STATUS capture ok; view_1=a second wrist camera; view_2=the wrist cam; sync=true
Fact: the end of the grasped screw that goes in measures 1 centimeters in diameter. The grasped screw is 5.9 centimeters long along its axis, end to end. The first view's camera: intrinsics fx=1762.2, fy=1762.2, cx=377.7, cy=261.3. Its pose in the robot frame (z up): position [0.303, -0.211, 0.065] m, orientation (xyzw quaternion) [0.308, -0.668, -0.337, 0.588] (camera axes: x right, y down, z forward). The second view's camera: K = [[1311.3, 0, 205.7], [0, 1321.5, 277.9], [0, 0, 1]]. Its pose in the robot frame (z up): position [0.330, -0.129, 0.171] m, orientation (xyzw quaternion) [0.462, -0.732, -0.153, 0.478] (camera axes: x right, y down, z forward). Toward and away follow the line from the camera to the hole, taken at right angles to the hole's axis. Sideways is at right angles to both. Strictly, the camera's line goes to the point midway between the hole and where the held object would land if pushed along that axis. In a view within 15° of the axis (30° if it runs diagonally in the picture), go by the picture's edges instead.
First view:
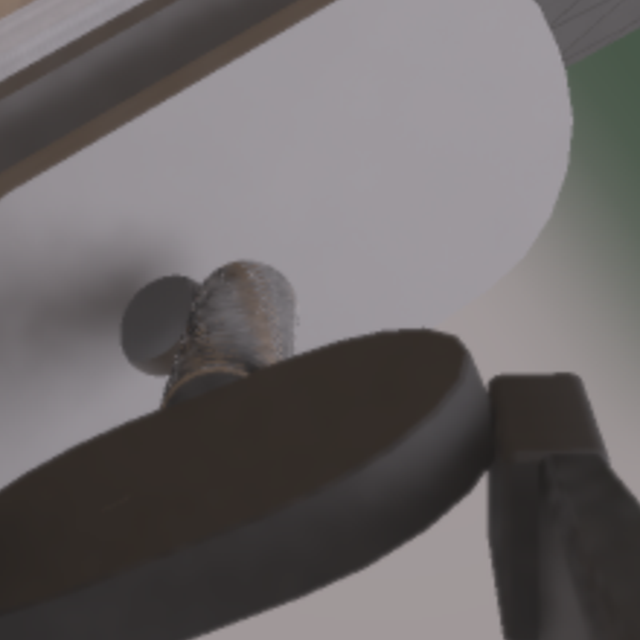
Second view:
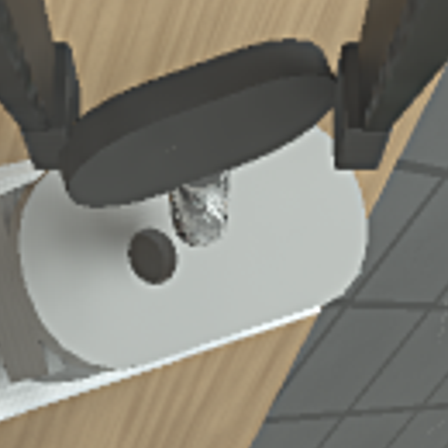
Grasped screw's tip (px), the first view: [247, 308]
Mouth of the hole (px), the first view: [168, 326]
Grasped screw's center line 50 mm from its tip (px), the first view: [196, 531]
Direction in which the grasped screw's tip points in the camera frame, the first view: [0.00, -0.27, 0.96]
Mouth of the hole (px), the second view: [153, 256]
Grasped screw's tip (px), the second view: [199, 221]
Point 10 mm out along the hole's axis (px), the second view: [182, 245]
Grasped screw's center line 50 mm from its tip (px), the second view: [197, 111]
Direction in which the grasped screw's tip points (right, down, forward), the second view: [0.00, 0.27, 0.96]
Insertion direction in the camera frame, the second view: [-0.55, 0.17, 0.82]
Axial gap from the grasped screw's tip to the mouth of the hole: 11.0 mm
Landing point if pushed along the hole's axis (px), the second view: [167, 233]
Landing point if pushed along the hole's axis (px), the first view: [192, 276]

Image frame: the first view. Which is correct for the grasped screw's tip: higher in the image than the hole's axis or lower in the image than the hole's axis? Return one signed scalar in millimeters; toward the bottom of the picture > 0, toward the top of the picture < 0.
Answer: -5.4

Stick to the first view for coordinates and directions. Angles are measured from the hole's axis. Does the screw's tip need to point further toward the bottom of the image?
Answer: Yes

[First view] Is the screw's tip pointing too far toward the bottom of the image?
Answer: No

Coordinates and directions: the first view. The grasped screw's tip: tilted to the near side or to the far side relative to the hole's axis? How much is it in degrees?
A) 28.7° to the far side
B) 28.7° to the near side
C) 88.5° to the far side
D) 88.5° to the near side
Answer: A

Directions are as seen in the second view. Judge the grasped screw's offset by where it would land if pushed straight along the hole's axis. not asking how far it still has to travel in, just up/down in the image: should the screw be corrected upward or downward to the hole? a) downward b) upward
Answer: a

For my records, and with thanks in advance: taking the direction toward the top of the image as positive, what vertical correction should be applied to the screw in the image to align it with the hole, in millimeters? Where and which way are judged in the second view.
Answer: -3.0 mm
